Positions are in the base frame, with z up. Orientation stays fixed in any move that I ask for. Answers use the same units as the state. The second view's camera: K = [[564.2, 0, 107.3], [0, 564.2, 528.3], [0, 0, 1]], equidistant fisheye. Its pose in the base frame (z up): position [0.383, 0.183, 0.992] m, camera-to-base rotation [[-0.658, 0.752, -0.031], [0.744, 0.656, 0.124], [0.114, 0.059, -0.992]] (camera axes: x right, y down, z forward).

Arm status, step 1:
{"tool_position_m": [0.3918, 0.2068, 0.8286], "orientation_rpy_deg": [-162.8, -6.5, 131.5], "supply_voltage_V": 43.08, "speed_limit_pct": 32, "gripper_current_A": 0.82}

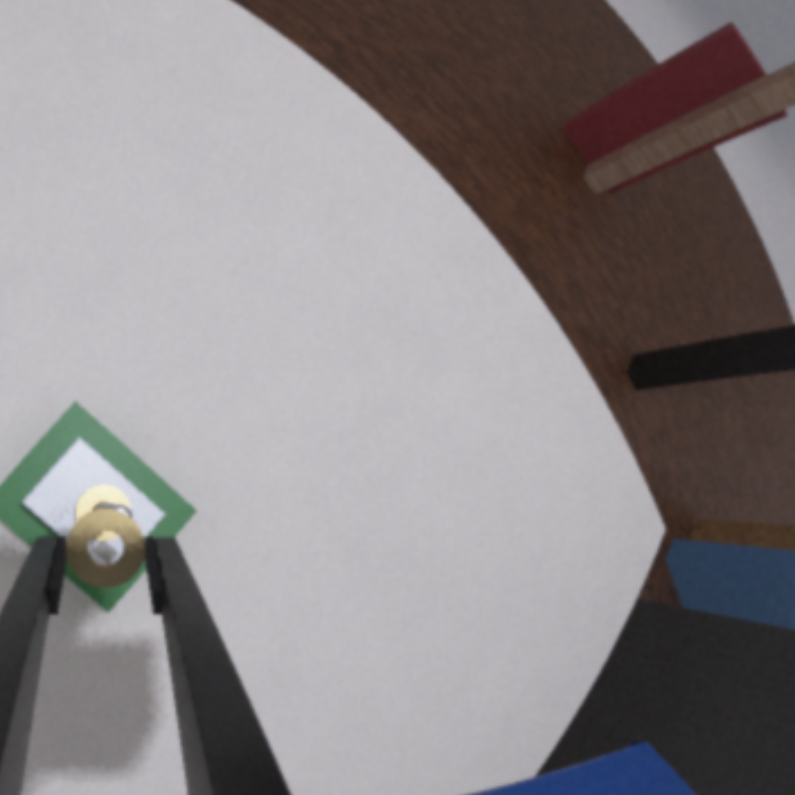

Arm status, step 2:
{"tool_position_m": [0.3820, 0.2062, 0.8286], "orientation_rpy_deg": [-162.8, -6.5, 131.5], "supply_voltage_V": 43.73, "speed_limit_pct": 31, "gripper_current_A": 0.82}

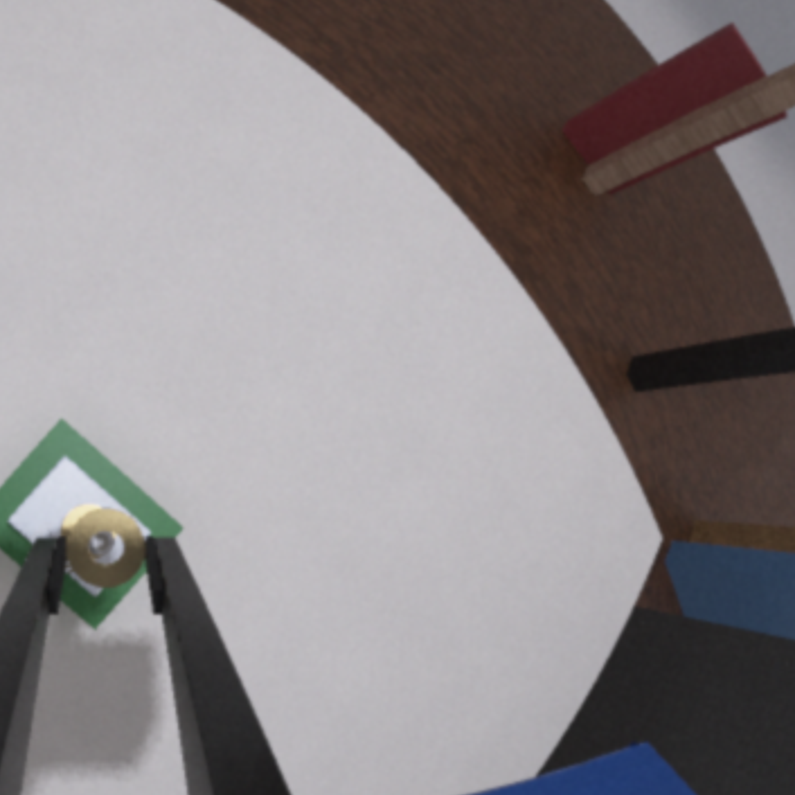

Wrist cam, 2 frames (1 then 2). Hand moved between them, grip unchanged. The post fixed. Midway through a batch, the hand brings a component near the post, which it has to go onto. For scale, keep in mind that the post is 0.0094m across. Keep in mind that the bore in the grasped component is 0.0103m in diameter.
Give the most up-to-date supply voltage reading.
43.73 V
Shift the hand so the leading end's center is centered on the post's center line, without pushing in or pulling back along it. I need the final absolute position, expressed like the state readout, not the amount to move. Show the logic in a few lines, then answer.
Now at [0.3820, 0.2062, 0.8286]
Move by [-0.0002, 0.0002, 0.0000]
x: 0.3820 - 0.0002 = 0.3818
y: 0.2062 + 0.0002 = 0.2064
z: 0.8286 + 0.0000 = 0.8286
Answer: [0.3818, 0.2064, 0.8286]
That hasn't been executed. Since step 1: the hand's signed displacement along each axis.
[-0.0098, -0.0006, 0.0000]
